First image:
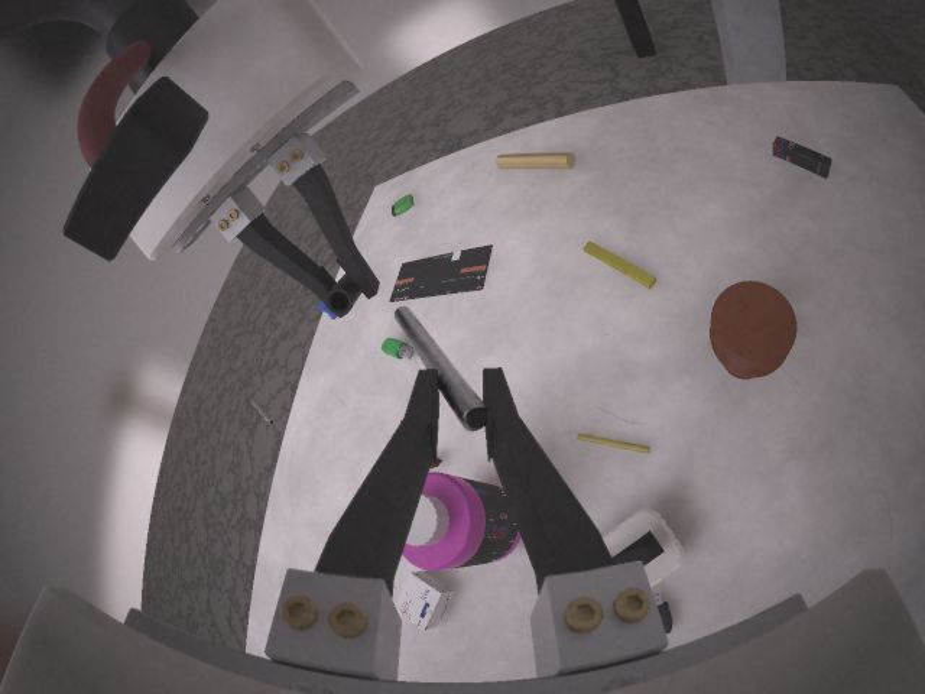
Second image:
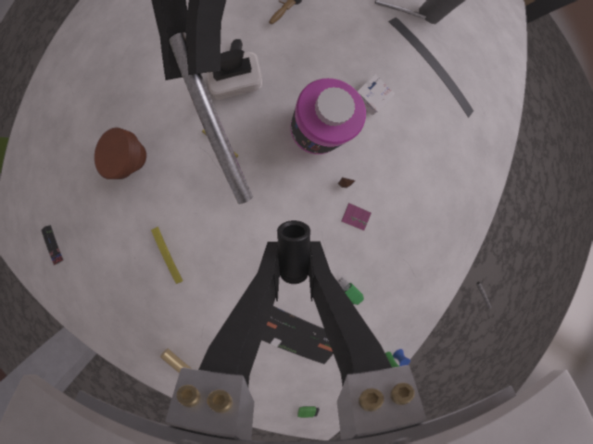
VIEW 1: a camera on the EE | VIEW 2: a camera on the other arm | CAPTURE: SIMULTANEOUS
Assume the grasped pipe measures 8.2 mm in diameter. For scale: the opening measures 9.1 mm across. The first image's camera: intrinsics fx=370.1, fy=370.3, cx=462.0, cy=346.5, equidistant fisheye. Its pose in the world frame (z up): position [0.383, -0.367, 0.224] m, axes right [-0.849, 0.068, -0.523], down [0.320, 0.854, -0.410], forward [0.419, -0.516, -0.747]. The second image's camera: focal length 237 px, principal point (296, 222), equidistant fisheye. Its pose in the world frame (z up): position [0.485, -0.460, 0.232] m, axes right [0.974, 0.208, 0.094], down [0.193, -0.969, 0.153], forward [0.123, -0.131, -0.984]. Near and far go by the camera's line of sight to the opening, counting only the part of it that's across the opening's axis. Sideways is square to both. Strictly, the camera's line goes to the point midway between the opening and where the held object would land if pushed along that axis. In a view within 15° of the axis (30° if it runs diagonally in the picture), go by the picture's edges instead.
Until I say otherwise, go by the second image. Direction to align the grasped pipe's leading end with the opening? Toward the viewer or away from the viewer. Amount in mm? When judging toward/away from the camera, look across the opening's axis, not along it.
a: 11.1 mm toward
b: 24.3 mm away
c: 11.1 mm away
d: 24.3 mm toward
d
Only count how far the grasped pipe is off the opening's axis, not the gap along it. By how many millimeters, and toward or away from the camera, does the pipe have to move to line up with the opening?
24.3 mm toward the camera.
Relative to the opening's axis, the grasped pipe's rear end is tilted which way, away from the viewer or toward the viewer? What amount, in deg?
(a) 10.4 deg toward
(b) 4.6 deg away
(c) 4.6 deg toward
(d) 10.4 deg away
d
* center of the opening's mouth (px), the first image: (338, 302)
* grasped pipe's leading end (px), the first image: (402, 314)
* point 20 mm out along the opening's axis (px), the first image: (325, 320)
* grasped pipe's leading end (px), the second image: (245, 199)
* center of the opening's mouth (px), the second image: (293, 229)
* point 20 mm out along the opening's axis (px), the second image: (293, 185)
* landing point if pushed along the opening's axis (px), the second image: (245, 202)
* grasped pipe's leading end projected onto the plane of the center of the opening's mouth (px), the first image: (403, 313)
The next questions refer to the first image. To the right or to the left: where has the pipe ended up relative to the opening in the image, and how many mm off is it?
To the right, 29.5 mm
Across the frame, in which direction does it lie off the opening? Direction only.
right
